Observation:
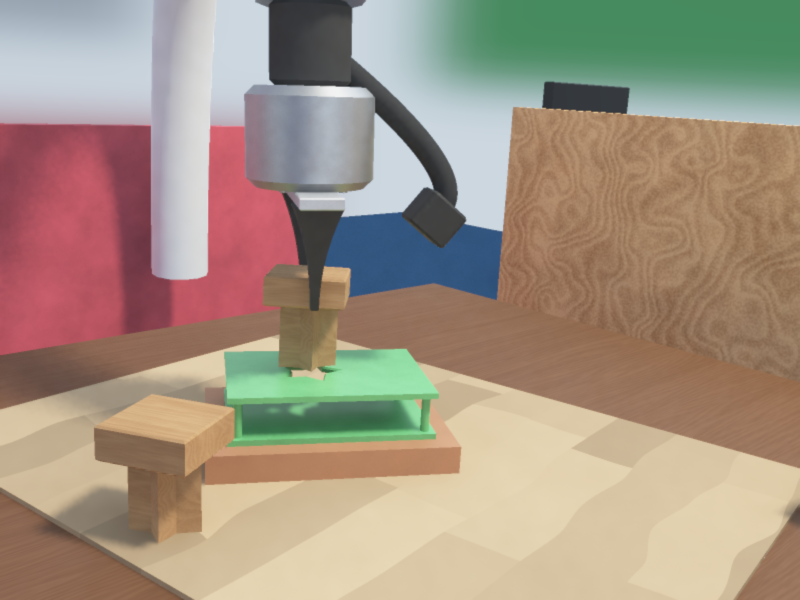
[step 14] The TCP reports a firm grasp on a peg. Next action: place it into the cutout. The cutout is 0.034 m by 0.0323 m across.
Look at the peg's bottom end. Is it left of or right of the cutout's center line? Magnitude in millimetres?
Left, 2.6 mm

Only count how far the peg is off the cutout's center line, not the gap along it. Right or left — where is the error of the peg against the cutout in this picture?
Left

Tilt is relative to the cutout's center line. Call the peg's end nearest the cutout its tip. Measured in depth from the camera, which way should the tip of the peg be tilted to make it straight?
Away from the camera

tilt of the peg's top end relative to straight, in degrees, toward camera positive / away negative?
-3°

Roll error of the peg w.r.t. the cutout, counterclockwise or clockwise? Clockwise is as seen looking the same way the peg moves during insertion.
Clockwise

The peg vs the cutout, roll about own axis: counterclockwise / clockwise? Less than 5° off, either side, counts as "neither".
Clockwise

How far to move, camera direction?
3.8 mm toward the camera.

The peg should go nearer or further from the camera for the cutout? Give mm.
Nearer, 3.8 mm.
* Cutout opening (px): (309, 370)
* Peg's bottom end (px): (305, 363)
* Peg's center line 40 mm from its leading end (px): (308, 296)
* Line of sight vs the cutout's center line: 71°
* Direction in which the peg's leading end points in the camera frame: [-0.06, 0.98, 0.19]
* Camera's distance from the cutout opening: 50.6 cm
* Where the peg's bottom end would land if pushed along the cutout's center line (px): (305, 368)
